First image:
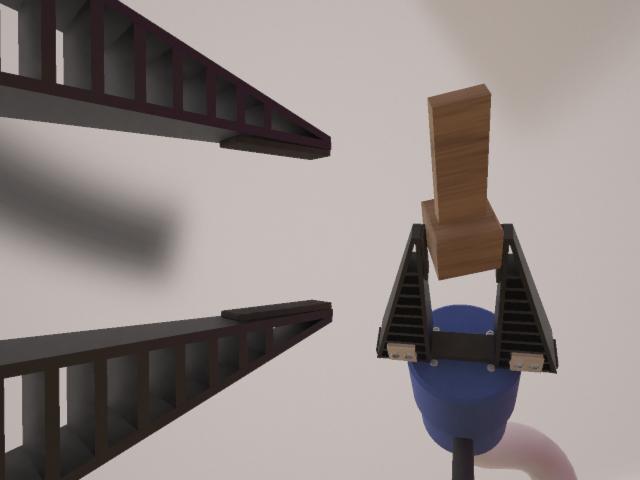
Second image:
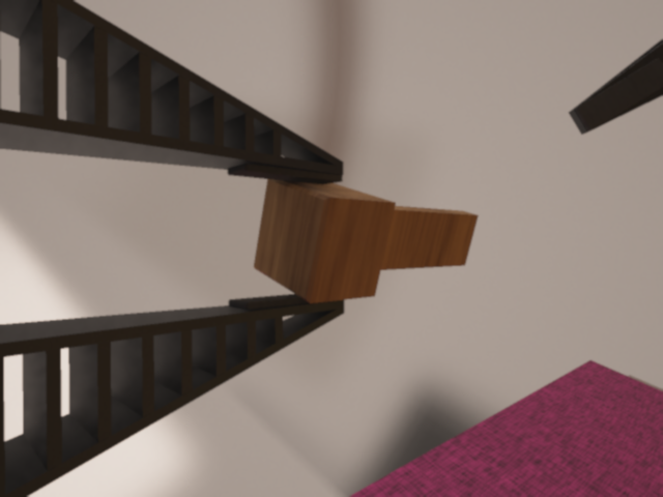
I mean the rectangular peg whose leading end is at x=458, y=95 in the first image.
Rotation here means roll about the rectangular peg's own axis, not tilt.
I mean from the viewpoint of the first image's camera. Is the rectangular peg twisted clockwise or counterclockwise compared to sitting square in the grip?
Counterclockwise
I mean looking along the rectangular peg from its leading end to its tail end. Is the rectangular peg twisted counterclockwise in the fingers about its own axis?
Yes
